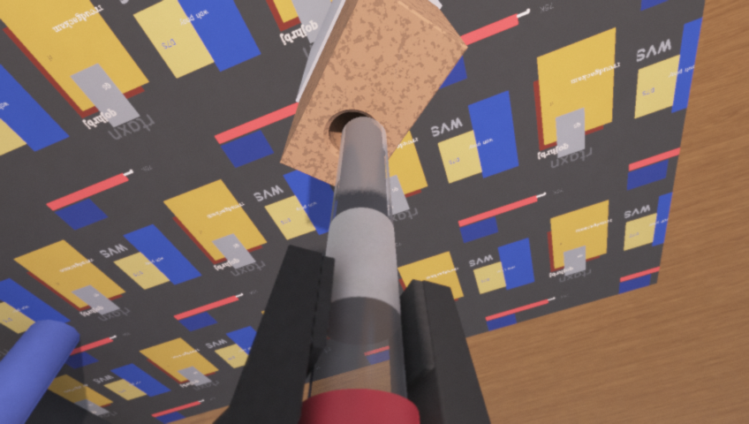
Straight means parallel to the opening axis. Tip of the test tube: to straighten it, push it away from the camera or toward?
Toward
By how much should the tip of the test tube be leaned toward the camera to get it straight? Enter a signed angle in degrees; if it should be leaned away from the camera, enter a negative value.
2°
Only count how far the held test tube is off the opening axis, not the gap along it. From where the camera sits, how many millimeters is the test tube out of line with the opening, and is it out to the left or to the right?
3.8 mm, to the right
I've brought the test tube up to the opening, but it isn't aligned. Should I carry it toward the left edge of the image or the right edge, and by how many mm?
The left edge, 3.8 mm
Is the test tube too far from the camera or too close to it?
Too close to the camera, by 4.6 mm.
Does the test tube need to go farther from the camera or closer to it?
Farther from the camera, by 4.6 mm.
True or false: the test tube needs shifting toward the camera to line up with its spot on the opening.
False
